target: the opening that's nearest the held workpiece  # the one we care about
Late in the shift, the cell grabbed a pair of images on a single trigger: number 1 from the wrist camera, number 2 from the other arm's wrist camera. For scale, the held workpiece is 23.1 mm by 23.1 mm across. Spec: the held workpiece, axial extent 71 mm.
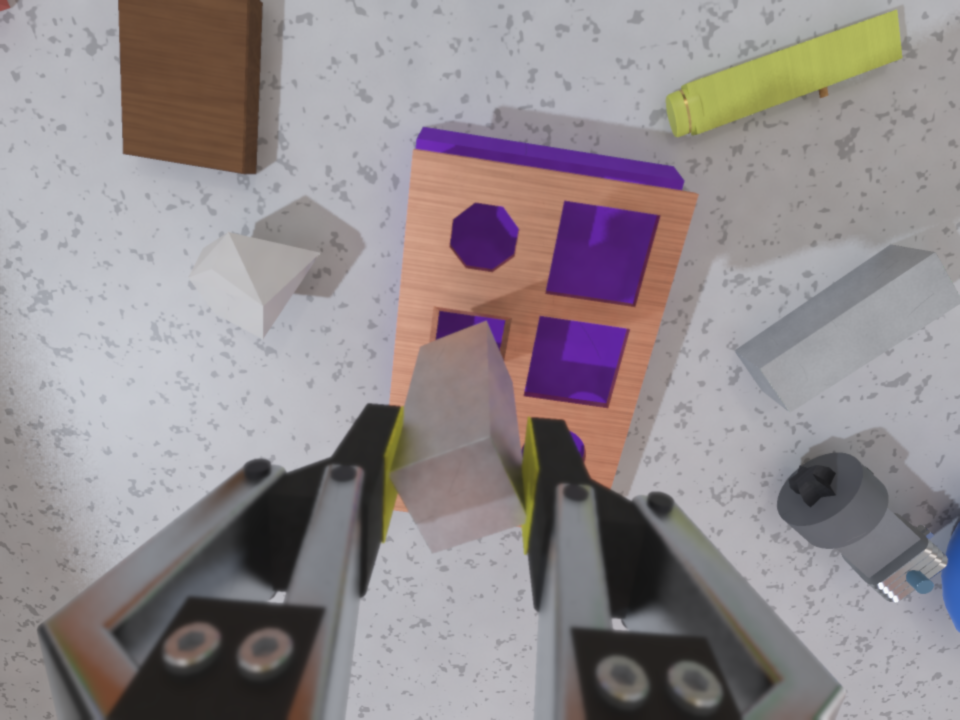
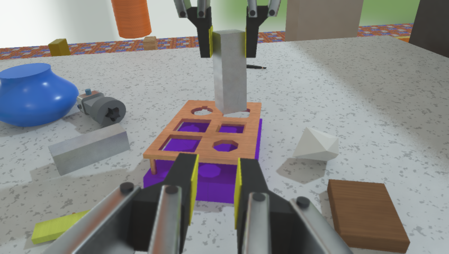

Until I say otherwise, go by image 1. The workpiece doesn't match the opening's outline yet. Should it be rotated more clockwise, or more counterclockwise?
It should be rotated more clockwise.

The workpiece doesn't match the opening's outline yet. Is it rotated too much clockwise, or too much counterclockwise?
It's rotated too much counterclockwise.

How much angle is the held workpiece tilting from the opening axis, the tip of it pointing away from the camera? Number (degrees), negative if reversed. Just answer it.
+2

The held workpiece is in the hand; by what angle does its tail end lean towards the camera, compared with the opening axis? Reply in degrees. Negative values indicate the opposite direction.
+2

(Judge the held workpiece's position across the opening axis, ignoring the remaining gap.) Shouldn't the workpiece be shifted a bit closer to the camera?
No

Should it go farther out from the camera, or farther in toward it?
Farther out from the camera, 3 mm.

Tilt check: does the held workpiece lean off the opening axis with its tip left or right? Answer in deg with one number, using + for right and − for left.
-1

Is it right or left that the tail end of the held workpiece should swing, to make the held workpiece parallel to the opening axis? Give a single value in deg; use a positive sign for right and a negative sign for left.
-1

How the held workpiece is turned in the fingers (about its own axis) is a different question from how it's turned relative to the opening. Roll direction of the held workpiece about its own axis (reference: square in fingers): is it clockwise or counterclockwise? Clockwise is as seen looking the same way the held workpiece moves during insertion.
counterclockwise
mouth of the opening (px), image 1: [467, 348]
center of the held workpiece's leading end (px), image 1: [466, 364]
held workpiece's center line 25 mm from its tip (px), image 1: [465, 399]
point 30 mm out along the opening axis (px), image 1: [463, 386]
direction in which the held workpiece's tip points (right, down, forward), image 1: [0.00, -0.38, 0.92]
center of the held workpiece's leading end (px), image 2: [230, 108]
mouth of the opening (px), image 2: [231, 126]
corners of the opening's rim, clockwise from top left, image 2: [221, 121], [244, 122], [242, 132], [217, 131]
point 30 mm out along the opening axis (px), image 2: [231, 98]
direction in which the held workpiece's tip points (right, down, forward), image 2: [0.04, 0.90, 0.42]
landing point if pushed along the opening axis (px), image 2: [230, 128]
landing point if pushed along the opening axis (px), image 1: [469, 339]

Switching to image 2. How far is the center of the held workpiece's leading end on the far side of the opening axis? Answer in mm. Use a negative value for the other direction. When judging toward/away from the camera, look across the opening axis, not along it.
-3

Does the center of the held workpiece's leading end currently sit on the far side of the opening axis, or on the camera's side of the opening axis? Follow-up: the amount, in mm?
3 mm to the camera's side

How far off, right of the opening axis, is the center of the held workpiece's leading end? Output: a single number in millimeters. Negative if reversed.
-1

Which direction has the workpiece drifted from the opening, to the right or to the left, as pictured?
It has drifted to the left.

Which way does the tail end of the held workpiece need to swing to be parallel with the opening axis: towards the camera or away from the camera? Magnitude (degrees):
1° away

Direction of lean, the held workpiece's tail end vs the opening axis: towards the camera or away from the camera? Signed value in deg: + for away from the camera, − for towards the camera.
-1
